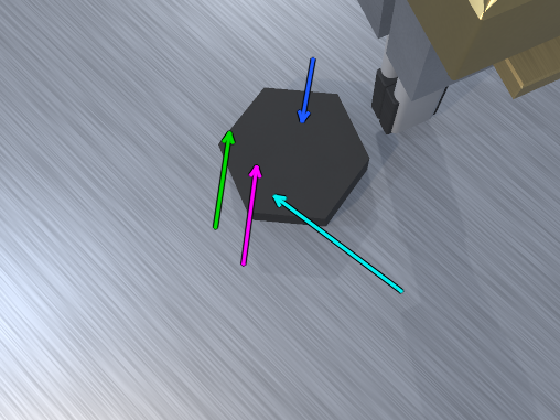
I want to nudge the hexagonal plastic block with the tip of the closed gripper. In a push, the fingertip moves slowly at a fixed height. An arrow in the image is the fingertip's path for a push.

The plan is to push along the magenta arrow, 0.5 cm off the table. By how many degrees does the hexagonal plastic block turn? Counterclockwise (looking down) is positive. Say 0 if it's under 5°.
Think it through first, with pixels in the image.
The push goes from (243, 264) to (256, 167).
In the image, it goes mostly up.
The center of mass is at (295, 157).
The push's line passes left of the center of mass.
Pushing up, left of the center of mass, turns it clockwise.
Answer: -29
